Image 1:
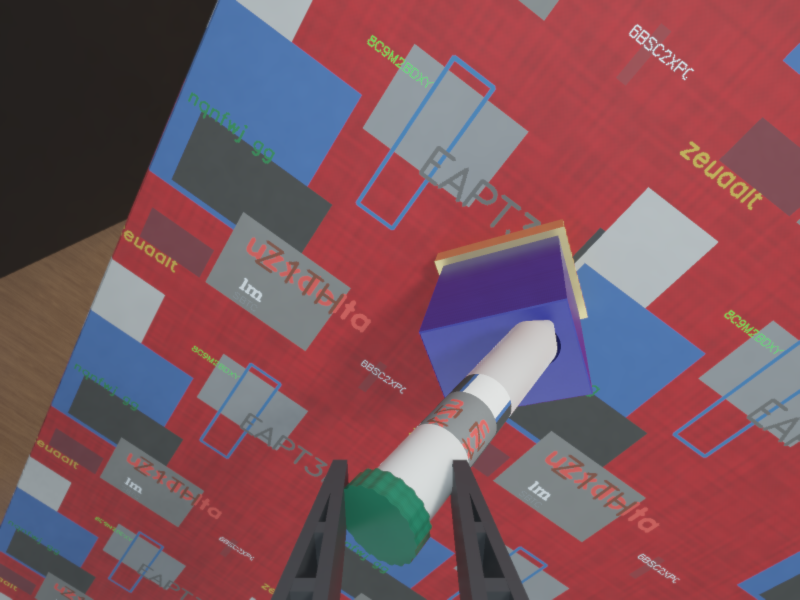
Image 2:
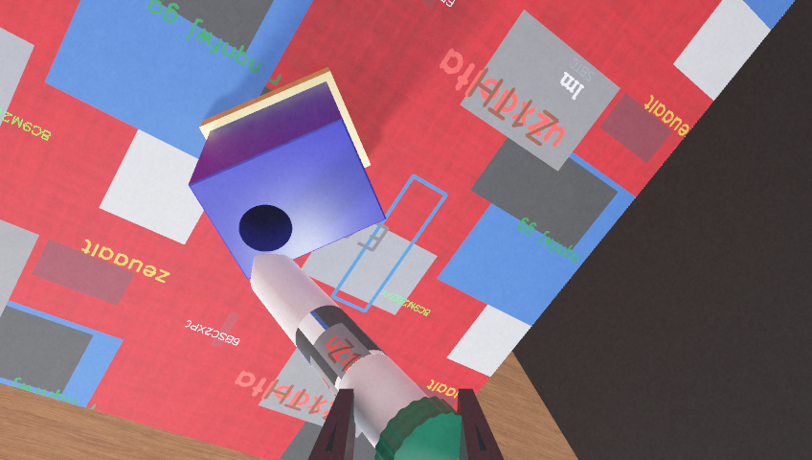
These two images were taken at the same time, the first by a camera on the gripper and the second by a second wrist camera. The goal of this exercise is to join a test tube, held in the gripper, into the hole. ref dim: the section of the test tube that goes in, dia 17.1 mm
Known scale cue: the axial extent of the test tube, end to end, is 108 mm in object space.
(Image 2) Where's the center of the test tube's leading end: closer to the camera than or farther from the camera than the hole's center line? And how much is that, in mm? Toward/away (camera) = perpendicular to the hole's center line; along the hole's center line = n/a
Farther, 11 mm
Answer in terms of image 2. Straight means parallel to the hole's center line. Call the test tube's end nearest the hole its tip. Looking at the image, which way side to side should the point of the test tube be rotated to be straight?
Right
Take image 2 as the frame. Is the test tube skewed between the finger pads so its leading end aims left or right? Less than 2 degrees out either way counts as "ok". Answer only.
Left
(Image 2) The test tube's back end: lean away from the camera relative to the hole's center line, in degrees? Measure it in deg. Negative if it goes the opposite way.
-3.9
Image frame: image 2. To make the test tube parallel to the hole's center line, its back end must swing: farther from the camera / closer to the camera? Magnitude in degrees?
Farther, 3.9 degrees
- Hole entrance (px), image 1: (535, 346)
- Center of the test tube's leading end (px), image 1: (548, 325)
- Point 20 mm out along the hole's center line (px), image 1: (535, 375)
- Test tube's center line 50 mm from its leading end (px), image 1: (489, 393)
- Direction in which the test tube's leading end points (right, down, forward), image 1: [0.55, -0.37, 0.75]
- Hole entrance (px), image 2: (265, 228)
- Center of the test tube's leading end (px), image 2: (259, 259)
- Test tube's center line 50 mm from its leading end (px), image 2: (316, 325)
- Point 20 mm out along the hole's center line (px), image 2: (264, 253)
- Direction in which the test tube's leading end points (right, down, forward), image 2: [-0.55, -0.36, 0.75]
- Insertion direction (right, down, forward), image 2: [-0.21, -0.43, 0.88]
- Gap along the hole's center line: 3 mm
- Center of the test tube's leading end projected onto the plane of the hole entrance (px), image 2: (259, 255)
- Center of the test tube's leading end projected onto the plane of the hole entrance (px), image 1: (548, 322)
